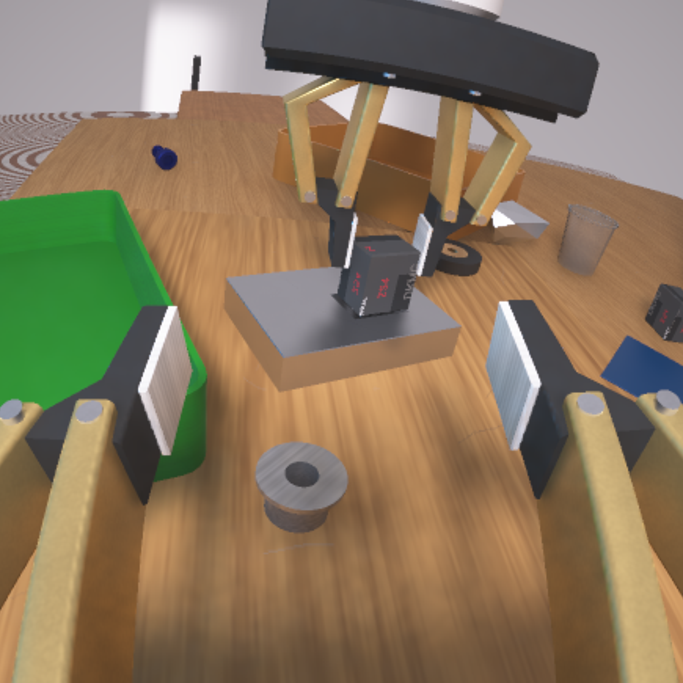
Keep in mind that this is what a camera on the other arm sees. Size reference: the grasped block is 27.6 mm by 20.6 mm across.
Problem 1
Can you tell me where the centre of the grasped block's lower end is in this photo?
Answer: (372, 303)
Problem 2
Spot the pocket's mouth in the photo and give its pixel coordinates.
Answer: (369, 302)
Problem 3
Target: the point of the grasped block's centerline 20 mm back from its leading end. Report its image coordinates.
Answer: (380, 265)
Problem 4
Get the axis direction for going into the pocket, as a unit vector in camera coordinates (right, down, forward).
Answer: [-0.16, 0.82, 0.55]
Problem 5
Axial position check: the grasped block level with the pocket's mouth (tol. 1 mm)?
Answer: Yes
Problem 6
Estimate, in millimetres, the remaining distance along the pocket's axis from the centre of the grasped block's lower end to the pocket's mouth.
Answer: 0.2 mm
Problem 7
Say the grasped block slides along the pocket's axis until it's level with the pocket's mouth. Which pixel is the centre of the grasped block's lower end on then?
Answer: (372, 303)
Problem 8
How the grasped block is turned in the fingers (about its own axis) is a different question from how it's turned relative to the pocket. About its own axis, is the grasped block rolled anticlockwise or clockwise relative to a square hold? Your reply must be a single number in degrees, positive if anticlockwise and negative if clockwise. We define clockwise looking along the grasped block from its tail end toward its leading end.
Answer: 22
